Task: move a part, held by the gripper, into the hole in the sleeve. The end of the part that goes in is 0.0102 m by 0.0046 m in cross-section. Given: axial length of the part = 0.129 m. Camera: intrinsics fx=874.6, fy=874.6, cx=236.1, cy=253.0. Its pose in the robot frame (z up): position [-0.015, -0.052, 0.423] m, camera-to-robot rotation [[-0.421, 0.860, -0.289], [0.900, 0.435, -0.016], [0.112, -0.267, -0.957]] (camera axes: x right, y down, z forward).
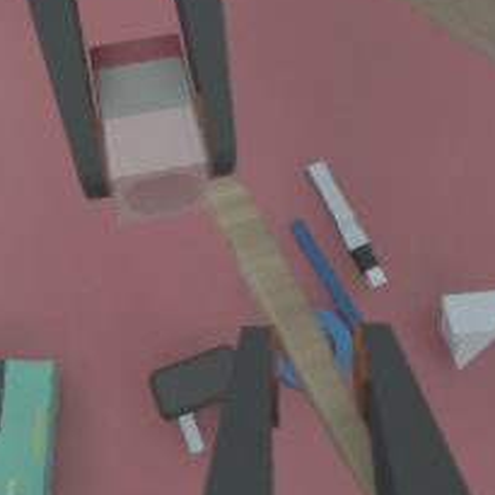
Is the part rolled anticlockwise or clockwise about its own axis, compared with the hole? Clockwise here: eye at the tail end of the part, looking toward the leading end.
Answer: clockwise
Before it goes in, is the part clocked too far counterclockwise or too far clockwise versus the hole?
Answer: clockwise
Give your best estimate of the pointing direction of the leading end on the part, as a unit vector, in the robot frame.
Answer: [-0.64, -0.67, -0.36]
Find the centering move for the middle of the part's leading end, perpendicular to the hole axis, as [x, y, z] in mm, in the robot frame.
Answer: [8.2, -9.9, -2.7]
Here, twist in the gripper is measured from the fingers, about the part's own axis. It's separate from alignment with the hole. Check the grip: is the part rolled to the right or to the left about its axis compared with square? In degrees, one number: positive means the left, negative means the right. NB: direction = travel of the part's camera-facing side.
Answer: -9.2
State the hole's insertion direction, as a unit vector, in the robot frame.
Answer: [-0.76, -0.53, -0.37]
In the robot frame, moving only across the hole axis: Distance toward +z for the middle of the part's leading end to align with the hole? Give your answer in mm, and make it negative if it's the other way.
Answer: -3
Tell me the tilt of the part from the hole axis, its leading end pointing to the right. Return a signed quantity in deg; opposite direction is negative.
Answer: -10.5
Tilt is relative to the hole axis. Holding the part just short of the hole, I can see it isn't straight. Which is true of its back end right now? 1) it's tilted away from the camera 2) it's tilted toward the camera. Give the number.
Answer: 1
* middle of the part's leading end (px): (219, 183)
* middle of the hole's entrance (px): (163, 194)
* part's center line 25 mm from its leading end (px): (261, 264)
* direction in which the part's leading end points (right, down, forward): [-0.38, -0.75, 0.55]
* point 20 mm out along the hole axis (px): (177, 262)
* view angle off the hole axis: 49.2°
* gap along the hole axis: 1 mm
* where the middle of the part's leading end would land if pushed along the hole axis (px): (218, 178)
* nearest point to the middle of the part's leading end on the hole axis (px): (164, 198)
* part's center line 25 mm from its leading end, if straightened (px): (241, 269)
